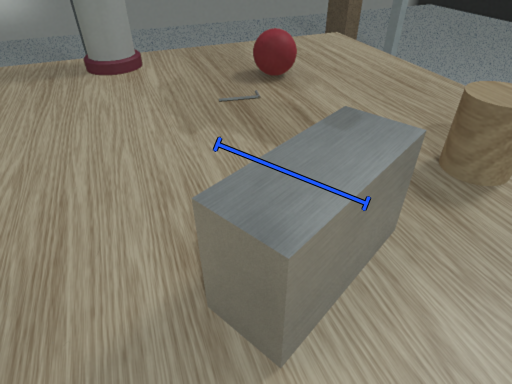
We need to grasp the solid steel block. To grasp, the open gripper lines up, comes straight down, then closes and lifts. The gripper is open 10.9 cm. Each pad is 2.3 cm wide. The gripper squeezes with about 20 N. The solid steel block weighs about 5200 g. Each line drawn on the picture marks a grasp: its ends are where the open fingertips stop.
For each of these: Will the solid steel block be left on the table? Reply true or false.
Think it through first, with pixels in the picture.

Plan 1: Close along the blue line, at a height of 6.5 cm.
Open fingertips: [217, 144] and [366, 203]
Way in: a finger hits the solid steel block at [387, 166].
Answer: true
